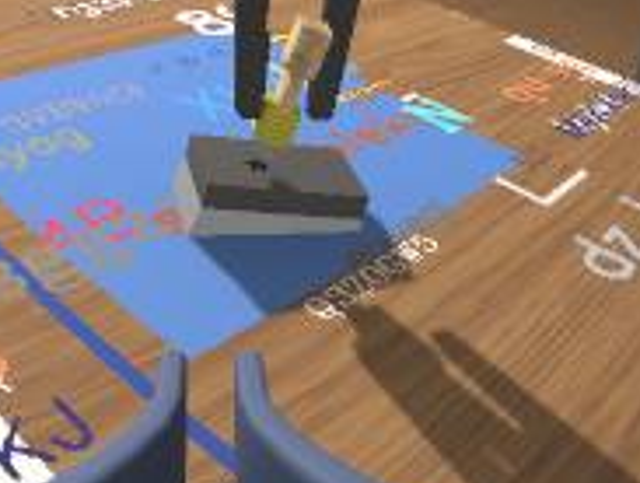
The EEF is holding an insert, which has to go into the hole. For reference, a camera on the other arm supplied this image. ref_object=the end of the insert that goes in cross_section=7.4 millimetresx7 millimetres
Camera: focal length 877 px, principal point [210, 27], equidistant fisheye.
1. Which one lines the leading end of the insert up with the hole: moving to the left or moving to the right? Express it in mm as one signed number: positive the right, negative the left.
0
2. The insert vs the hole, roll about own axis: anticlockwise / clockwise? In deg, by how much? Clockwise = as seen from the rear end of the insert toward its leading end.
Unclear from this view: probably between 66° clockwise and 3° clockwise. I'd look again from closer, or from another side.
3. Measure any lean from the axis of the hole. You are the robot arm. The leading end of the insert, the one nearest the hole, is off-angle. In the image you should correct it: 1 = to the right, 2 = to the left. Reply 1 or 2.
1
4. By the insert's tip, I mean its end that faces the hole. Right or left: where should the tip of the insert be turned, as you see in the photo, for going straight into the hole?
right
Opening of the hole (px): [258, 165]
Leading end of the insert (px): [262, 153]
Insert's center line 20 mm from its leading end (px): [287, 92]
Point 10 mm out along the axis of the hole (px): [266, 135]
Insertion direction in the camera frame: [-0.21, 0.92, 0.33]
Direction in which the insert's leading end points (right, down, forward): [-0.33, 0.90, 0.30]
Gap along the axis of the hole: 4 mm
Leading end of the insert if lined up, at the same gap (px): [261, 153]
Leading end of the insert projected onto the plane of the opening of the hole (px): [258, 165]
